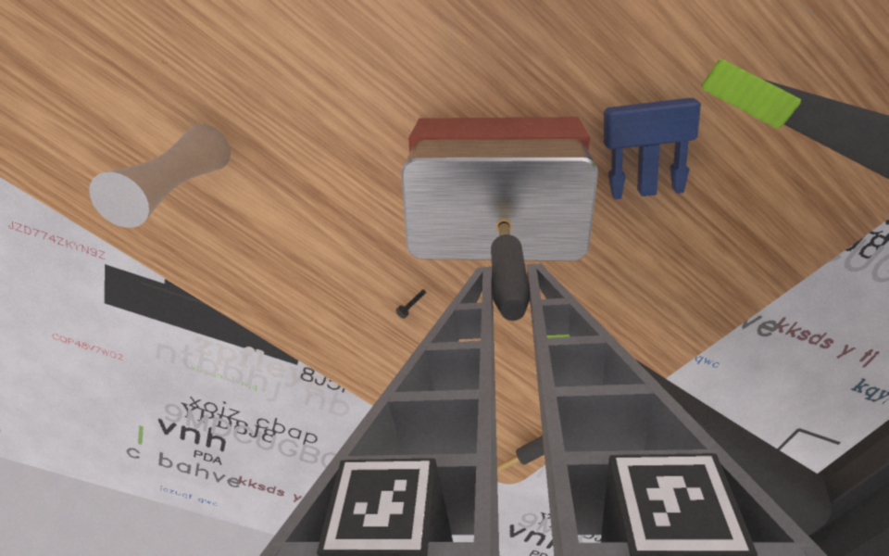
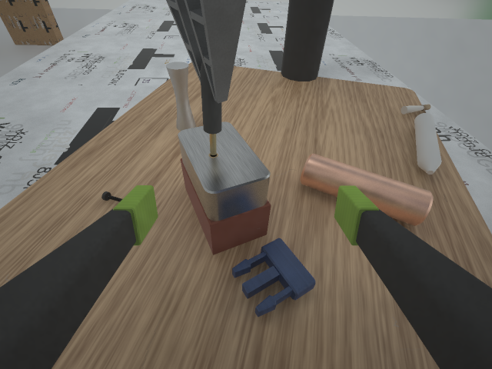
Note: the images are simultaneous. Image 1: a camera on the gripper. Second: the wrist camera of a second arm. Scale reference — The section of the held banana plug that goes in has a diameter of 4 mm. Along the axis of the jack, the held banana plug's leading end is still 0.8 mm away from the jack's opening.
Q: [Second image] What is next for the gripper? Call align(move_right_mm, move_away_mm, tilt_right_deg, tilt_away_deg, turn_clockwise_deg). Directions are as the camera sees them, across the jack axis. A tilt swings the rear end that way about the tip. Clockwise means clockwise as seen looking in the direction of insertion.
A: align(0.0, 0.0, -2, 1, 0)
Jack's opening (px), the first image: (503, 226)
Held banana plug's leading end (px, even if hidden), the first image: (504, 227)
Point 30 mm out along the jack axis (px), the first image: (505, 265)
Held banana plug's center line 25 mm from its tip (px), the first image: (507, 258)
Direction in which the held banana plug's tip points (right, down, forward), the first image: [0.05, -0.47, 0.88]
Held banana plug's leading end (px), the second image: (213, 154)
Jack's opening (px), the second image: (213, 155)
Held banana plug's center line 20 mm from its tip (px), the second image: (212, 125)
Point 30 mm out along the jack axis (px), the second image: (210, 110)
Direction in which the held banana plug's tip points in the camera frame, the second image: [-0.07, 0.72, 0.69]
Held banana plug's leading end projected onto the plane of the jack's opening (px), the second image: (213, 155)
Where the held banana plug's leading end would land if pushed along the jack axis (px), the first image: (503, 226)
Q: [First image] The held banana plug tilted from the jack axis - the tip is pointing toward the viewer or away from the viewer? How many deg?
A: 1° away
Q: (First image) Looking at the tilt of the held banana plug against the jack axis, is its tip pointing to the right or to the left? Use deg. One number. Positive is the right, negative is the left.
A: -2
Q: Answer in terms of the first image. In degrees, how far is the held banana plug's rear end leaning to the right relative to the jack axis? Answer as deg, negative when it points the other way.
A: 2
